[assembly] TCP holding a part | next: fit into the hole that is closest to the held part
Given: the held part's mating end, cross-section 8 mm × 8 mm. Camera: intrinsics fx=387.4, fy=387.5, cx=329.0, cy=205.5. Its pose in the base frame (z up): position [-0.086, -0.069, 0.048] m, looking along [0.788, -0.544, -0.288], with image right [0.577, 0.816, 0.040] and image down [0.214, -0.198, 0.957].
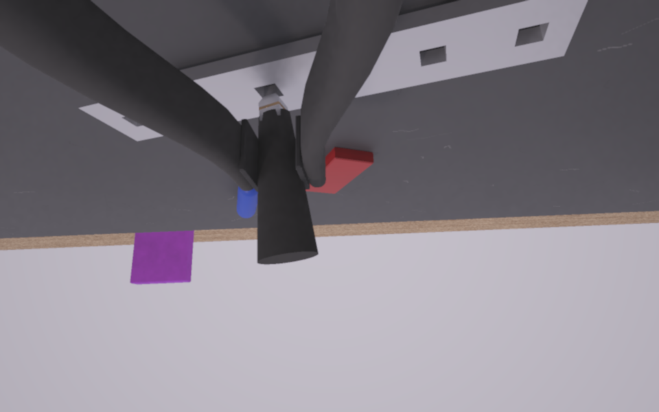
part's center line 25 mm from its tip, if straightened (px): (272, 160)

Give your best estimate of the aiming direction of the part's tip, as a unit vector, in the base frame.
[-0.03, -0.08, -1.00]

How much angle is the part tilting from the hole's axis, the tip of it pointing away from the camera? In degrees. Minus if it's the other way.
2

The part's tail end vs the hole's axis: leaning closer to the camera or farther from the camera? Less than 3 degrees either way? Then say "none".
none

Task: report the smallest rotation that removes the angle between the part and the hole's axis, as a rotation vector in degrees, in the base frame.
[5, -2, 0]
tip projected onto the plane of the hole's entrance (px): (272, 91)

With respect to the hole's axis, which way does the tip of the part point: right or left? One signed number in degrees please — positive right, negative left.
-5

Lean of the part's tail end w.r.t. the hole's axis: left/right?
right

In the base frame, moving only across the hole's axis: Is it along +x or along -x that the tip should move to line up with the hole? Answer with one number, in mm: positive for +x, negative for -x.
-0.6
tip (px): (272, 98)
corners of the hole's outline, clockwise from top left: (253, 88), (274, 83), (284, 95), (263, 99)

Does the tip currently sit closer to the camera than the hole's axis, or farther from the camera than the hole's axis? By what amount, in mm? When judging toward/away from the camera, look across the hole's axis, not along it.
0.3 mm closer

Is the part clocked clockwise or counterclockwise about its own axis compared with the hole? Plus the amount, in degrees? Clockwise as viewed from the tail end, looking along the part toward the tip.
2 degrees counterclockwise

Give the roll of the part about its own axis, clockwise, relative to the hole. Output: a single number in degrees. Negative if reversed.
-2

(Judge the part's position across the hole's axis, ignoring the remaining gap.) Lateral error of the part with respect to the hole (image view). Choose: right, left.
Right

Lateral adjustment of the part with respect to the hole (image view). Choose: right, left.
Left

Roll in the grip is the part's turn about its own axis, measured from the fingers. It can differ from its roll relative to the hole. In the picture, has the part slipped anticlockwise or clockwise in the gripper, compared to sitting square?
anticlockwise

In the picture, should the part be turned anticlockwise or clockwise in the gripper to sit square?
clockwise
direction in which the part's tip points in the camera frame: [-0.13, -0.94, 0.31]
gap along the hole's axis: 2.9 mm
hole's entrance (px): (269, 91)

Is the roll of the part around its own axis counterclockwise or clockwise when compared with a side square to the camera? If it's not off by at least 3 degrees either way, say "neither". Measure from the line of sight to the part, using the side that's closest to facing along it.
counterclockwise
